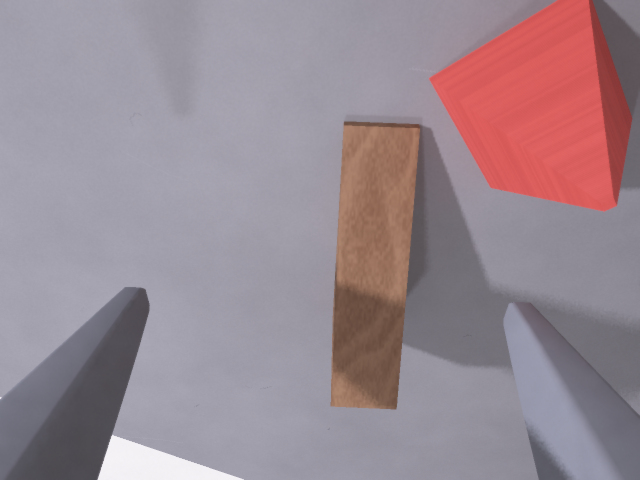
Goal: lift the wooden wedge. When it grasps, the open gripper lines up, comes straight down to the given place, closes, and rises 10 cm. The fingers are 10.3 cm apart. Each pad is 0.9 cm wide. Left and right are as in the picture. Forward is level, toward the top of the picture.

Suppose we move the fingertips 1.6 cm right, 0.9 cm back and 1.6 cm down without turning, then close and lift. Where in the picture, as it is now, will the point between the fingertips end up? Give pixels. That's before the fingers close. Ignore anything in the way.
(377, 290)

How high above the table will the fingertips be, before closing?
3.2 cm

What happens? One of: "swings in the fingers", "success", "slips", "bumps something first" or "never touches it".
never touches it

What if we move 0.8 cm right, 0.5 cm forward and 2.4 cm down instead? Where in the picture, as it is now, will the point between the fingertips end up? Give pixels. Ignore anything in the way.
(352, 241)

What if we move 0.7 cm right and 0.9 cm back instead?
(348, 325)
